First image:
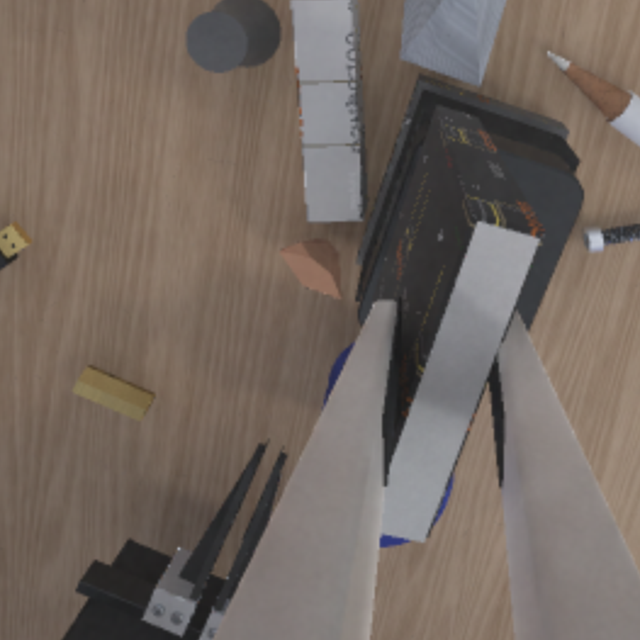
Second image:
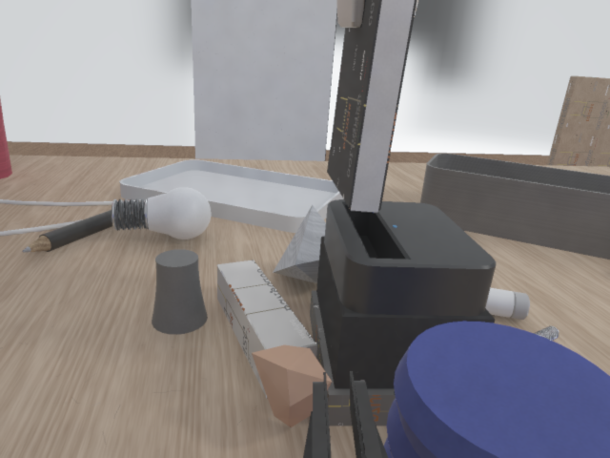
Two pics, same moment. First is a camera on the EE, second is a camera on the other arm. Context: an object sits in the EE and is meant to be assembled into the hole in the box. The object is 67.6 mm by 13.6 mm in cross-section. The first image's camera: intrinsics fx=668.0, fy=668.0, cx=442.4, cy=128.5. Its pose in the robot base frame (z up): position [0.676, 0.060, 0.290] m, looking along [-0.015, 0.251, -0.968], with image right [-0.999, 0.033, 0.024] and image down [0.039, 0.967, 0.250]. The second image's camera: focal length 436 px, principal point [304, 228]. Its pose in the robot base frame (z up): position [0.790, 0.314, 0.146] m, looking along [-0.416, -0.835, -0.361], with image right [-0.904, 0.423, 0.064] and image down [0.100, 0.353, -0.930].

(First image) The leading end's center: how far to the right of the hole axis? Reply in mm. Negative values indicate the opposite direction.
-2.3

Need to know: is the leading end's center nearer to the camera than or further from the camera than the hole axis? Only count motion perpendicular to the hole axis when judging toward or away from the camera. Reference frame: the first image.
nearer

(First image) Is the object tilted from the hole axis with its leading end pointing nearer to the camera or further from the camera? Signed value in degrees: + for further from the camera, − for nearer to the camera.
1

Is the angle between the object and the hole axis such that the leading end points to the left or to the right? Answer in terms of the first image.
left

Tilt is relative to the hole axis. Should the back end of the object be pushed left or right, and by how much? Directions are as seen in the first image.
Left, 3°

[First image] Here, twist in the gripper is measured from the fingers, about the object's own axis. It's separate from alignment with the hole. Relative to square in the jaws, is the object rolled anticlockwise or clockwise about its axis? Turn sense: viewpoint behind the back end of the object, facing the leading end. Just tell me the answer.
clockwise
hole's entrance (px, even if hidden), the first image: [430, 246]
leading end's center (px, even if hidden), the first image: [423, 207]
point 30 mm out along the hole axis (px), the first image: [431, 288]
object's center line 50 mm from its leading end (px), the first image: [434, 277]
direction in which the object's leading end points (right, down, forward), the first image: [-0.08, -0.24, 0.97]
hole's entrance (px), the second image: [370, 226]
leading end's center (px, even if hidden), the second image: [349, 190]
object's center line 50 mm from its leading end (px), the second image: [365, 83]
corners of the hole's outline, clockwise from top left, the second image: [344, 202], [370, 203], [407, 258], [370, 256]
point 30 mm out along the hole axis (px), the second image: [379, 162]
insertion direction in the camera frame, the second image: [-0.06, 0.93, 0.36]
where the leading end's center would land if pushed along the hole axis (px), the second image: [347, 213]
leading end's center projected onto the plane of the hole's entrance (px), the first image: [423, 195]

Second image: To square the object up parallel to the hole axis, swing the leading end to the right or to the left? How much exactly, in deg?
right, 2 degrees

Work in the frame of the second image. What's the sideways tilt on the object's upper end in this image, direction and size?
Right, 2°

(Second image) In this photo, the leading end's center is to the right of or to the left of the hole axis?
left

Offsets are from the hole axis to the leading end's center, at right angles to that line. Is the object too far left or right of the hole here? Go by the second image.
left
